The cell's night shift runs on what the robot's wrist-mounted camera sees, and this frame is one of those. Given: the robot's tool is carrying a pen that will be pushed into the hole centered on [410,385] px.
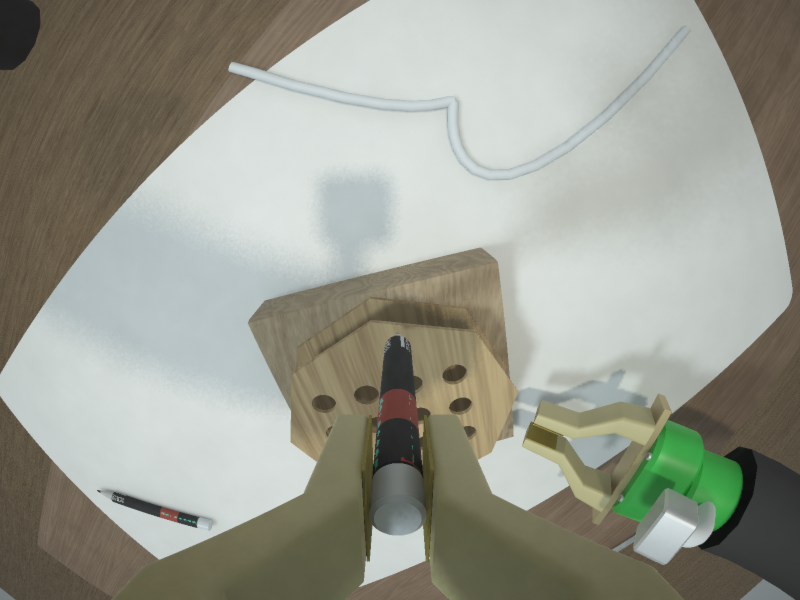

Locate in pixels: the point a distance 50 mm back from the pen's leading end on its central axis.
(397, 374)
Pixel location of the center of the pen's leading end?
(397, 333)
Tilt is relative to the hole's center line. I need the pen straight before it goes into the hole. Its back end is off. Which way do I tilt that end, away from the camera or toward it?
Away from the camera.
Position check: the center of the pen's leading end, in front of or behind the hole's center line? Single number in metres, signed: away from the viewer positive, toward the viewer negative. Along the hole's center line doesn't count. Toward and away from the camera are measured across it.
-0.0368
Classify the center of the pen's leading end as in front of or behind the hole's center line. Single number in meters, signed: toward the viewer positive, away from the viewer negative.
+0.0368
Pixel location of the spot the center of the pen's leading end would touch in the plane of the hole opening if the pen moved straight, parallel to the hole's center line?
(396, 327)
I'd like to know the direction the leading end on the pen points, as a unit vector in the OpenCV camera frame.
[0.00, -0.20, 0.98]
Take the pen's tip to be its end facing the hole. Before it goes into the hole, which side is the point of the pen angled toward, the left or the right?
It's angled toward the right.
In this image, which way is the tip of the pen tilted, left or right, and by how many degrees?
Right, 2.3 degrees
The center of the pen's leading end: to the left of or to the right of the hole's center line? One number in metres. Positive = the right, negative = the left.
-0.0021
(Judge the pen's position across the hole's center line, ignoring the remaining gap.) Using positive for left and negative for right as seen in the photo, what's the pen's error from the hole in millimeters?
+2.1 mm
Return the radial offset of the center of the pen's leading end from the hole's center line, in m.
0.0369 m
